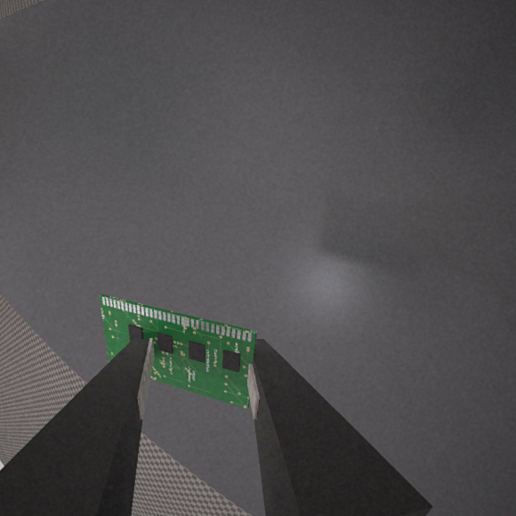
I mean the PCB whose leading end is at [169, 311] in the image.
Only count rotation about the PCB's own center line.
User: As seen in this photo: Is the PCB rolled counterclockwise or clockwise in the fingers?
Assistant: Clockwise

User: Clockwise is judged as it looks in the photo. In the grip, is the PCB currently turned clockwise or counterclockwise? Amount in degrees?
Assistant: Clockwise, 26°

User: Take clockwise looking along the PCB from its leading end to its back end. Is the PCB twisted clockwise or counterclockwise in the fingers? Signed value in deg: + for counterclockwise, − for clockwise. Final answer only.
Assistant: -26
